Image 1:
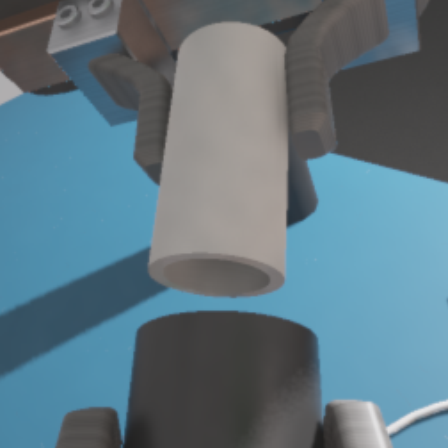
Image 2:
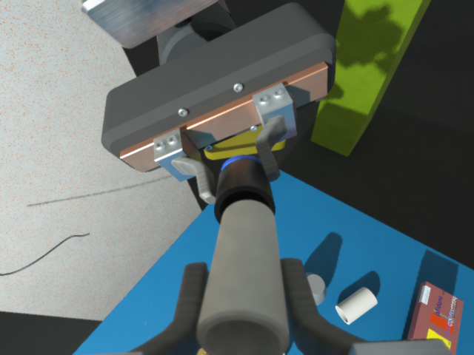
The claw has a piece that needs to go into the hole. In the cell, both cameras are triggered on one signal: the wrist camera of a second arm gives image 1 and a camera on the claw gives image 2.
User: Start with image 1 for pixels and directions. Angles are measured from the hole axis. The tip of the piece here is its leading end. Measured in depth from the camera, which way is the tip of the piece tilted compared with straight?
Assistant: Away from the camera
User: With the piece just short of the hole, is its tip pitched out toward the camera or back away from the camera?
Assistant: Back away from the camera
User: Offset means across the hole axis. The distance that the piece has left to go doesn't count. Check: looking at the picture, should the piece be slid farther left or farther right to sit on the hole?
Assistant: Farther right
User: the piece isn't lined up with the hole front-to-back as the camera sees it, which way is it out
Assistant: forward, toward the camera
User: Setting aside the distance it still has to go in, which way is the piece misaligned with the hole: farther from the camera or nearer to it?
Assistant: Nearer
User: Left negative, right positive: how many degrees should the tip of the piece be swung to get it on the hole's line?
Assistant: 2°
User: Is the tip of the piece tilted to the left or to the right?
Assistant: The tip is tilted to the left.
